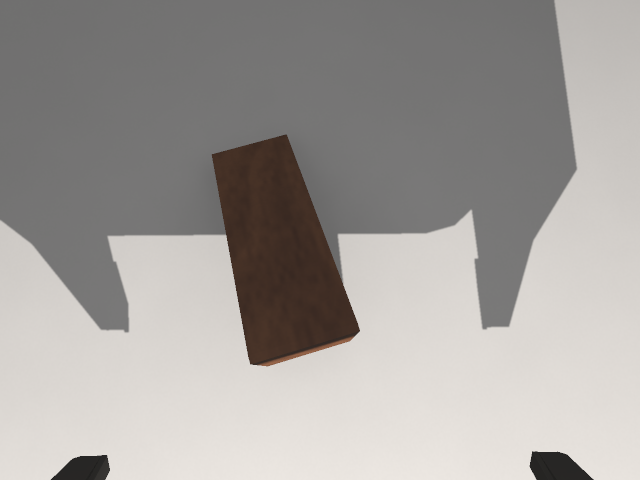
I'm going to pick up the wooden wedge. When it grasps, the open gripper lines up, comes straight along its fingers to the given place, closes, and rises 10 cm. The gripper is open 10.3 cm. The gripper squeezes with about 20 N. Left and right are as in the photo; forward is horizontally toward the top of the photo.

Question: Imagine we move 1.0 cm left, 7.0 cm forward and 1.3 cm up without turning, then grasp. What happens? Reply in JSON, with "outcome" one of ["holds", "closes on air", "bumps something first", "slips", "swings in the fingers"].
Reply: {"outcome": "closes on air"}
